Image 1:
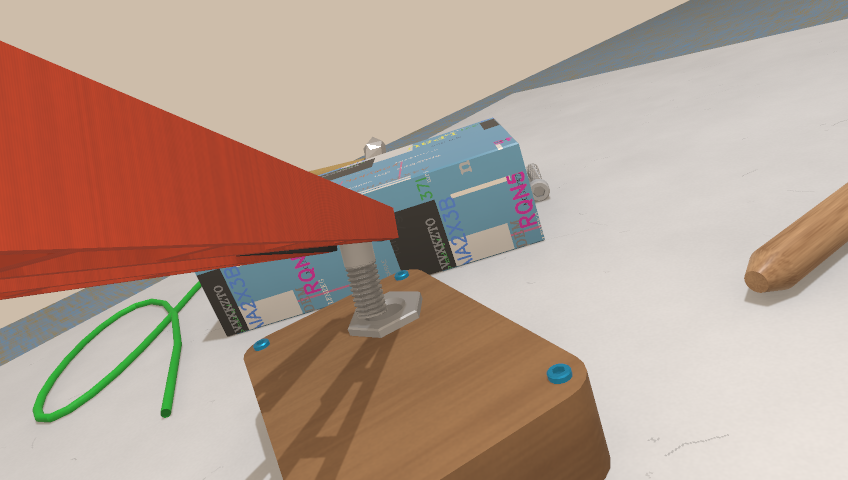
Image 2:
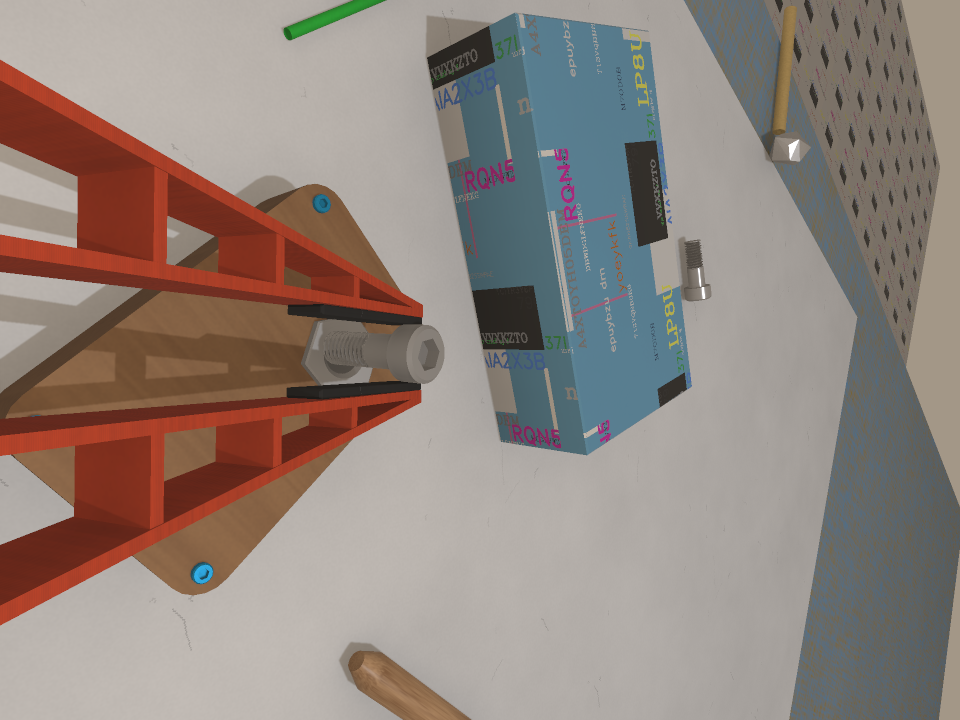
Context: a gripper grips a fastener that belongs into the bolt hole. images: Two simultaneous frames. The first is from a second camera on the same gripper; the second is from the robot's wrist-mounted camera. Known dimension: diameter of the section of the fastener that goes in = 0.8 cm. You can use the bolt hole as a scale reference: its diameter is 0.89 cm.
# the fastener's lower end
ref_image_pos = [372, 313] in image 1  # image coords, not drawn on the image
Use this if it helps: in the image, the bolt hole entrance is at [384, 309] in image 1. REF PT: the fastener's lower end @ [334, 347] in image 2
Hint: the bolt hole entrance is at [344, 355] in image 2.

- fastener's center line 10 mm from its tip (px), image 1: [363, 274]
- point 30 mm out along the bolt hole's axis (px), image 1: [341, 199]
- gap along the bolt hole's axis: 1 mm
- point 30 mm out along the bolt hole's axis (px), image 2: [423, 357]
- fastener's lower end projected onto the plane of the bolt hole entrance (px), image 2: [332, 347]

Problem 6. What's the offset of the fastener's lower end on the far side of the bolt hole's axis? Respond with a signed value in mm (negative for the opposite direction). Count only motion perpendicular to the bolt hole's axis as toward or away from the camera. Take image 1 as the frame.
-2

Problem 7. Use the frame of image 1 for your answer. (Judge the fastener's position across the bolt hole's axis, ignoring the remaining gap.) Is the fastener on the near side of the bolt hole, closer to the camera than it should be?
Yes
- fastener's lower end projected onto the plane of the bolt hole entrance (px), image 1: [373, 316]
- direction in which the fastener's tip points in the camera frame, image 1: [0.21, 0.96, 0.15]

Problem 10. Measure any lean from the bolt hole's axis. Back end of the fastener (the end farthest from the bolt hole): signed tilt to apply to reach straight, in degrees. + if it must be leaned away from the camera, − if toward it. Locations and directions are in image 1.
-9°
